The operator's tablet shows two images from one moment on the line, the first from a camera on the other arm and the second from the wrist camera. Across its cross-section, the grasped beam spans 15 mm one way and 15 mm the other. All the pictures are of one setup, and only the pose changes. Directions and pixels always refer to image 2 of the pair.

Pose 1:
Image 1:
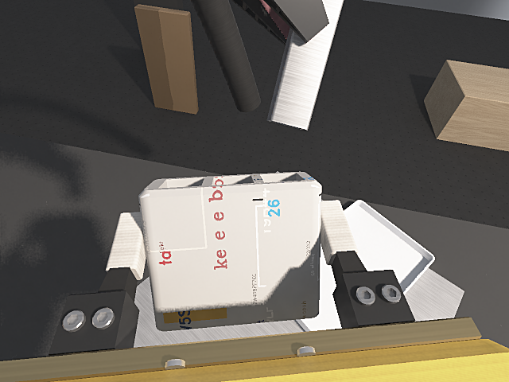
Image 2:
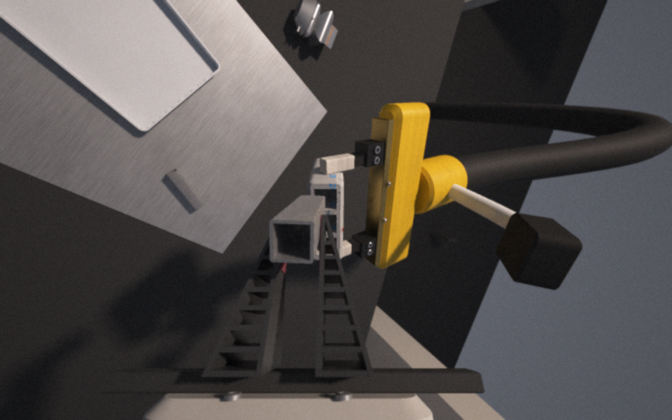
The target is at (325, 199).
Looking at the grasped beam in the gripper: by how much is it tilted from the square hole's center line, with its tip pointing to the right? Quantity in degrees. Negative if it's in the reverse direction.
3

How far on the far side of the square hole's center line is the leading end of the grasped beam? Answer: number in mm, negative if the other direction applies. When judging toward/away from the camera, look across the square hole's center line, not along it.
-2

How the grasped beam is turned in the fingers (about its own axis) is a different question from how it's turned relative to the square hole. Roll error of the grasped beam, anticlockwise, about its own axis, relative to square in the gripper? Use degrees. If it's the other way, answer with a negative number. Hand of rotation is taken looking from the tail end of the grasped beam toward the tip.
-2

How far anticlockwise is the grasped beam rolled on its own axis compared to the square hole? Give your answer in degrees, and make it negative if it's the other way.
-2

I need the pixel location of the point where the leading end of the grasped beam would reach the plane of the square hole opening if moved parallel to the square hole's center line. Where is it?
(315, 194)

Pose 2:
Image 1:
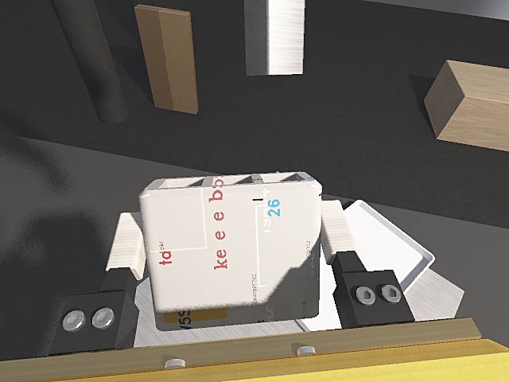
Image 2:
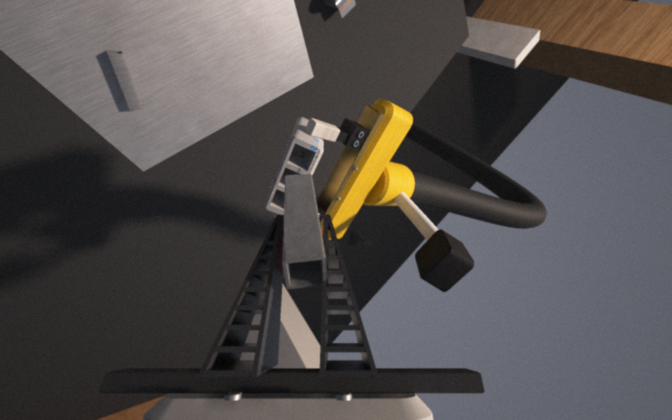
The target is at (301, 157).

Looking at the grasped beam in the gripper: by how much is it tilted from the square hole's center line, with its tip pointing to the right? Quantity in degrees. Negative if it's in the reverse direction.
-6

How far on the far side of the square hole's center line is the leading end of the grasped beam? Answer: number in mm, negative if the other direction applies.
3

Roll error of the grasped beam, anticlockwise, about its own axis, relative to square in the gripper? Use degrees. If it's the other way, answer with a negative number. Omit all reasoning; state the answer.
0

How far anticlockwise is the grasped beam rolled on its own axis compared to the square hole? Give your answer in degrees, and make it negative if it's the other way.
26

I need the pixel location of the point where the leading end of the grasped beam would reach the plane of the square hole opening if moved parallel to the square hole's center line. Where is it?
(303, 162)
